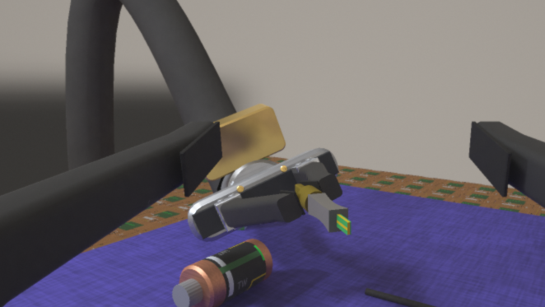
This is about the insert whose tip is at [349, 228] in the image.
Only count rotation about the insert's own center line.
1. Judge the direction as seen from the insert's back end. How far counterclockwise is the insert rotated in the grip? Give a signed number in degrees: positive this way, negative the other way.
21

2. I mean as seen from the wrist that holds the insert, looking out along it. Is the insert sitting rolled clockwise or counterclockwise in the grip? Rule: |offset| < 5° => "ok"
Counterclockwise
